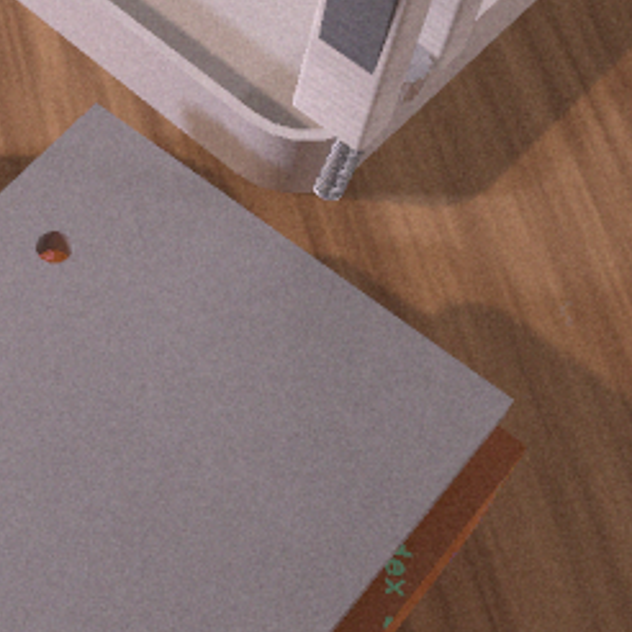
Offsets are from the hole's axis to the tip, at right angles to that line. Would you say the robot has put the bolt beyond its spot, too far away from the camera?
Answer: Yes

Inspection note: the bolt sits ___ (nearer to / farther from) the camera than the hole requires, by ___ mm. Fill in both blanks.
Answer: Farther from, 15.2 mm

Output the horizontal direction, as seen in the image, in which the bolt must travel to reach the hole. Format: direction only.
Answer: left

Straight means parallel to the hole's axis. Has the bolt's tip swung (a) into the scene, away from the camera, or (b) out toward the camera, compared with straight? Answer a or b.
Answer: b

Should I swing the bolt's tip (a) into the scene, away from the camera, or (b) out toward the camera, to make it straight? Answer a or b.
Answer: a

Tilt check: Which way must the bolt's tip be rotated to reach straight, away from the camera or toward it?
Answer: The tip must be rotated 10° away from the camera.

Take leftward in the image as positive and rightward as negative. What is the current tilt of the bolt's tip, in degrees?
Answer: 8°

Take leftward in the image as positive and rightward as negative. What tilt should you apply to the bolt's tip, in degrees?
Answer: -8°

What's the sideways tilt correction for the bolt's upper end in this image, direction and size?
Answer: Left, 8°
